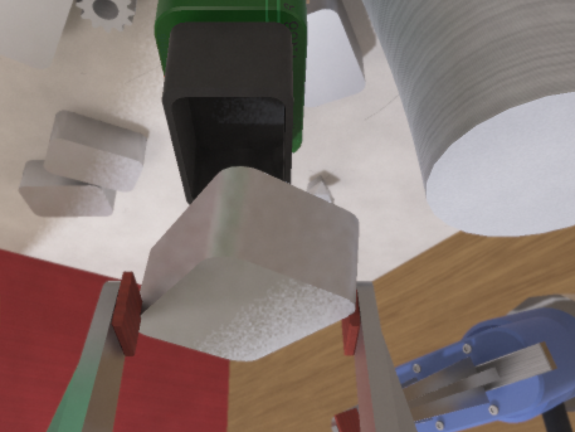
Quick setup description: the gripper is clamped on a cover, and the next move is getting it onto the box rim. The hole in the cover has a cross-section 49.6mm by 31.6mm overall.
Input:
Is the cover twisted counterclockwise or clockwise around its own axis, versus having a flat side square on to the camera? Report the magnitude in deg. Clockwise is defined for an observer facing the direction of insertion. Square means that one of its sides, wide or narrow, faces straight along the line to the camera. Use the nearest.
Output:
Clockwise, 24 deg

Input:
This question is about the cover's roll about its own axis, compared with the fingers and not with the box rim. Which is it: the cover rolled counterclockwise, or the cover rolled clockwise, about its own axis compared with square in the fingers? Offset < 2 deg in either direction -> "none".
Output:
Clockwise

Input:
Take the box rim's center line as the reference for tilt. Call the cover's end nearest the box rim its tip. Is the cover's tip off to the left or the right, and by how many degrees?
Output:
The right, 6°

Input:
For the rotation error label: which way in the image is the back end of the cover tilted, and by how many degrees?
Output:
Left, 6°

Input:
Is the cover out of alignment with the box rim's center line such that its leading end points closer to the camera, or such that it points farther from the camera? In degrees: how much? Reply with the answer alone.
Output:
Closer, 1 deg

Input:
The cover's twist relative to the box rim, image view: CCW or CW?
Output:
CW

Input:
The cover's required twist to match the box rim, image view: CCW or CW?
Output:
CCW

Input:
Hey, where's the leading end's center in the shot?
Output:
(246, 240)

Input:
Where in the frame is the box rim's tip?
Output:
(233, 157)

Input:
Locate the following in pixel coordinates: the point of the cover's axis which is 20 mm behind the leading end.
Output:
(234, 316)

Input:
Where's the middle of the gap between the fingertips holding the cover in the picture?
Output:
(240, 287)

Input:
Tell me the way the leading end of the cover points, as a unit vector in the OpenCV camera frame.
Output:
[0.11, -0.87, 0.48]

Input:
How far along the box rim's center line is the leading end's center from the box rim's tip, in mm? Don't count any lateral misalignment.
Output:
25.3 mm

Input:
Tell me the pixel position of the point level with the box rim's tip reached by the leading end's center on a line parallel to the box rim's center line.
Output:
(248, 157)

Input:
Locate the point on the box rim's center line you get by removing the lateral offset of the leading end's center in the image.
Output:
(230, 240)

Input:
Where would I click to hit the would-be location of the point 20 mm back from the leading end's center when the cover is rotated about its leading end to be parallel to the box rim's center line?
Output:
(244, 317)
